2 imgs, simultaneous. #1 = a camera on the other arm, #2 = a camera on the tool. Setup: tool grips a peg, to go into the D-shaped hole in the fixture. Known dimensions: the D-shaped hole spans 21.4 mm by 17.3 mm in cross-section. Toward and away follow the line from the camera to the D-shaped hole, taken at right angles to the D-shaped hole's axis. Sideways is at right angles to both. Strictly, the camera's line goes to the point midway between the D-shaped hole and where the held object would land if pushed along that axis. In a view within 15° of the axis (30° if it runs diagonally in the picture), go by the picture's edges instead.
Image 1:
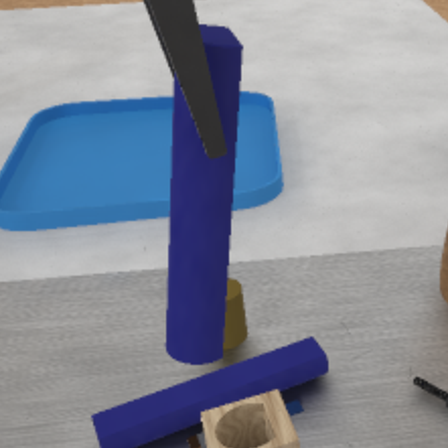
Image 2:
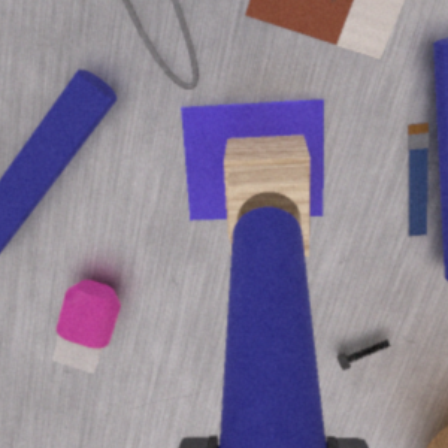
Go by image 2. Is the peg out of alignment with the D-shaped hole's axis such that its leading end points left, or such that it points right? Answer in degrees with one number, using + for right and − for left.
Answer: +1

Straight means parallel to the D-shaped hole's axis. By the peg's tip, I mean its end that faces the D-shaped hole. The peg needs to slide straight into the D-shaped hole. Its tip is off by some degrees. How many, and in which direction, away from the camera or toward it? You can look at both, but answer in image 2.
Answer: 10 degrees, toward the camera.

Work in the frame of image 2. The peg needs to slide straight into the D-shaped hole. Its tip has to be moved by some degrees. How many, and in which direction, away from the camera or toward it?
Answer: 10 degrees, away from the camera.

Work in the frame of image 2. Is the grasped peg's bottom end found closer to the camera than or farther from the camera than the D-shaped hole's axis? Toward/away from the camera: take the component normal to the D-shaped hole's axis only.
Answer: Closer

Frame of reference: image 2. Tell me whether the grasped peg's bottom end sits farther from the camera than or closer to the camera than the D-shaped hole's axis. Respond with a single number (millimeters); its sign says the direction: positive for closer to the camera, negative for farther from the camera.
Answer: +11
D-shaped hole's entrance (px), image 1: (248, 425)
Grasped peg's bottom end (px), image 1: (198, 346)
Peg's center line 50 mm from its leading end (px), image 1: (206, 197)
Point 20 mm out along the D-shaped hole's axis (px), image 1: (242, 378)
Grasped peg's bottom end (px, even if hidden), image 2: (267, 236)
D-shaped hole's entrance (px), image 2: (268, 222)
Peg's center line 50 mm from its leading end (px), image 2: (270, 371)
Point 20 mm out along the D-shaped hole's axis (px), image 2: (270, 247)
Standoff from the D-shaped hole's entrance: 38 mm
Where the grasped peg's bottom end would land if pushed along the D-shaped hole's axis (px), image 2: (265, 190)
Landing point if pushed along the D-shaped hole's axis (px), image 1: (214, 438)

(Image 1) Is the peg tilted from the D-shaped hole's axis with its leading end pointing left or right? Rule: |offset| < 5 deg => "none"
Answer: Left

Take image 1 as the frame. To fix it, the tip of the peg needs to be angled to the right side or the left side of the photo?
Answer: It needs to be angled to the right side.
